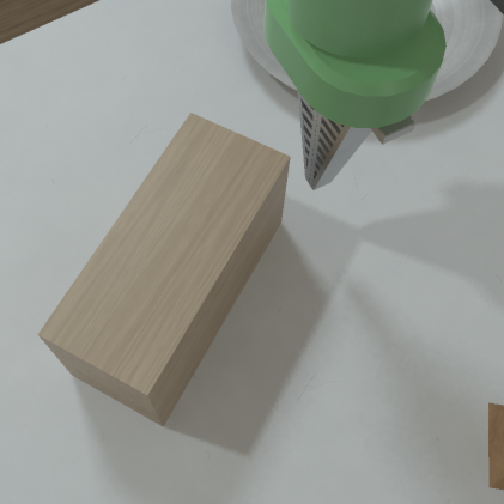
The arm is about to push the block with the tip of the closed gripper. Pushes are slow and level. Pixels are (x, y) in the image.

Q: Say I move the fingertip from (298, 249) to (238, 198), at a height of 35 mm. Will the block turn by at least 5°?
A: Yes.
